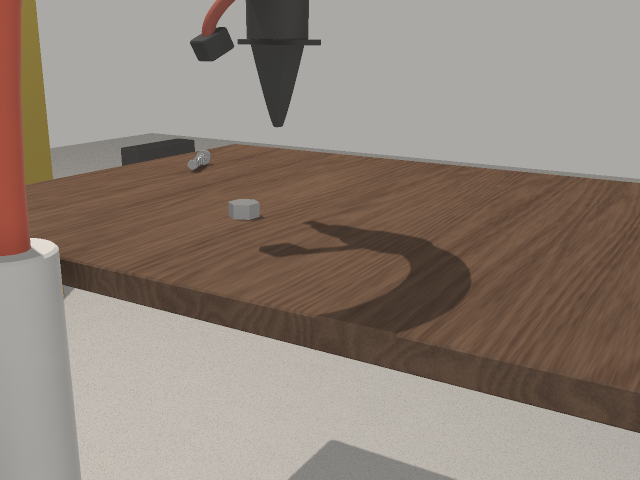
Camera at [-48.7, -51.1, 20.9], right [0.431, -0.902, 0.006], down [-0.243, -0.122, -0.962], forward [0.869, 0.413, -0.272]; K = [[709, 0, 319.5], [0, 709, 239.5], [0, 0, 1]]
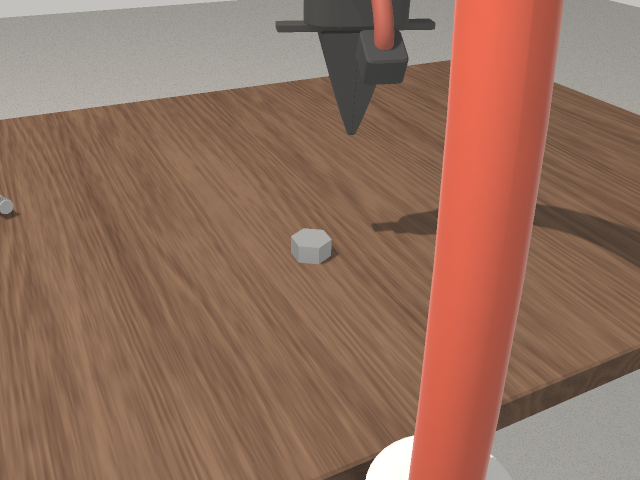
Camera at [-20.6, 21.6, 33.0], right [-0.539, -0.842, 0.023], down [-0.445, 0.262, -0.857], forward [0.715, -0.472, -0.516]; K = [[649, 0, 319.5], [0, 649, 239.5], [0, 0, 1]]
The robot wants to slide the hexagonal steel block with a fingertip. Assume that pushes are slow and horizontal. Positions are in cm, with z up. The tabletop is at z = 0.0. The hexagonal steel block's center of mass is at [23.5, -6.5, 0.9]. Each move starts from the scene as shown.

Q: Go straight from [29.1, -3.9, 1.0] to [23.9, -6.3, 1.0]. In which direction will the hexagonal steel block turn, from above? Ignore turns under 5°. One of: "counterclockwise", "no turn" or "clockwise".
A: no turn

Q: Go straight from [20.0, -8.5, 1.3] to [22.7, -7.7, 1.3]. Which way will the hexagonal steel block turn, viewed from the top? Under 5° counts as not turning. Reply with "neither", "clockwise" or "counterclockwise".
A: counterclockwise

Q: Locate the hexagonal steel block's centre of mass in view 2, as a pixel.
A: [311, 245]

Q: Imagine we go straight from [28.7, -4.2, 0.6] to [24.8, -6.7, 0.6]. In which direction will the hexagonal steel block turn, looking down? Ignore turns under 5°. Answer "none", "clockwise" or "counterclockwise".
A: clockwise

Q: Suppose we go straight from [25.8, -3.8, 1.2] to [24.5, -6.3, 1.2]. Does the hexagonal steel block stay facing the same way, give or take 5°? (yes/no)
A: no

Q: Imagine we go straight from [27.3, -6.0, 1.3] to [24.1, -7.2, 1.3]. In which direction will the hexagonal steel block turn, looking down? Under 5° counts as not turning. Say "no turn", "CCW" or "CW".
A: CW

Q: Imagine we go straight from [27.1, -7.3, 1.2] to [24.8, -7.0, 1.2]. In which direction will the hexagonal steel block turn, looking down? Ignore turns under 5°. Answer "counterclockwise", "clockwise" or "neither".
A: neither
